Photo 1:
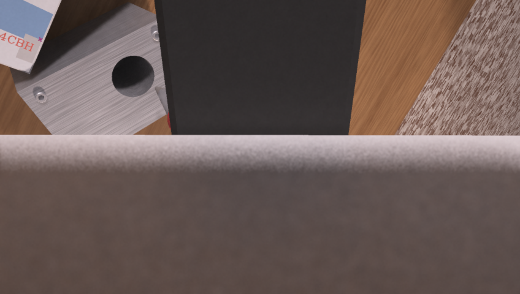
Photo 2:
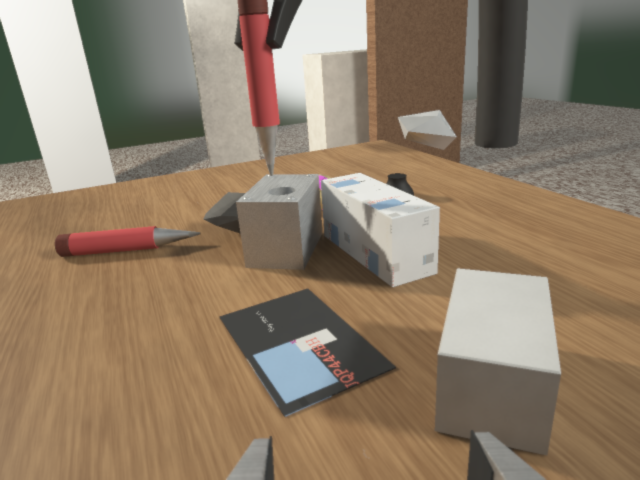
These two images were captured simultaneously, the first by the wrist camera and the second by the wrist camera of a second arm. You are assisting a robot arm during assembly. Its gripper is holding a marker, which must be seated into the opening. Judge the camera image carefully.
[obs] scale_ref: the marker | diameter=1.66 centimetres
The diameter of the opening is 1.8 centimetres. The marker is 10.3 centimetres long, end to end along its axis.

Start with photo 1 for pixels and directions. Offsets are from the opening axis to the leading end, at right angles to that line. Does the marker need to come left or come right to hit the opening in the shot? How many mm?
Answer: Left, 5.5 mm

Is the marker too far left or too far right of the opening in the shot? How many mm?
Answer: Right, 5.5 mm

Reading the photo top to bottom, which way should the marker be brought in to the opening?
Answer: Toward the top
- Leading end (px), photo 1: (156, 88)
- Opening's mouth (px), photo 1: (133, 76)
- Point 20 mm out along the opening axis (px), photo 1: (150, 91)
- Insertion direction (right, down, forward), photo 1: [-0.56, -0.41, 0.72]
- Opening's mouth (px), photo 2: (281, 190)
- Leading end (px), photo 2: (271, 175)
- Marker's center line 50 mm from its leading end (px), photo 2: (262, 94)
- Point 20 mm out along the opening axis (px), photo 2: (278, 160)
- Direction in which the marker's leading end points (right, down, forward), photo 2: [0.07, 0.92, 0.39]
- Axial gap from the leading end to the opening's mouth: 11.4 mm
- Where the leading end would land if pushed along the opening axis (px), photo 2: (273, 193)
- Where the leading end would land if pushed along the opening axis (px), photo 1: (147, 80)
